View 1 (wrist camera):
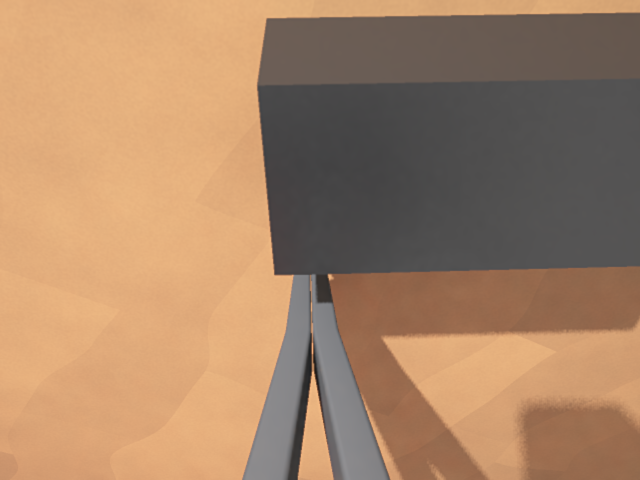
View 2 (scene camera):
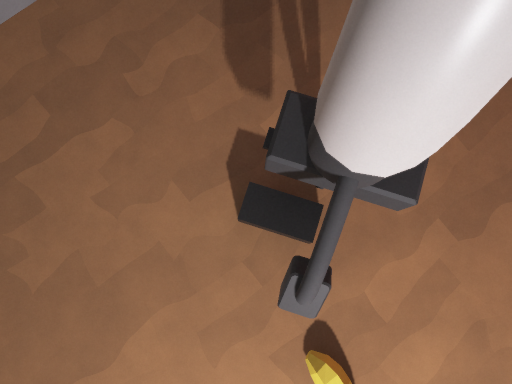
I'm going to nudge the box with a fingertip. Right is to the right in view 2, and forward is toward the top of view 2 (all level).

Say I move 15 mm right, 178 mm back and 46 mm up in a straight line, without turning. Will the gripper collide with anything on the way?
Yes.
